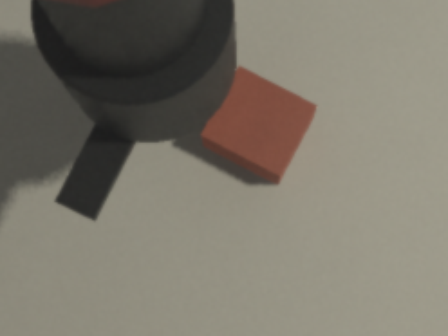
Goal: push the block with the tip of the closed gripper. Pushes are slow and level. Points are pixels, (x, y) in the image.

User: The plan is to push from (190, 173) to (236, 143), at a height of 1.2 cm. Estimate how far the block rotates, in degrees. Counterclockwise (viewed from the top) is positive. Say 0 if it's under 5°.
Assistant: 0
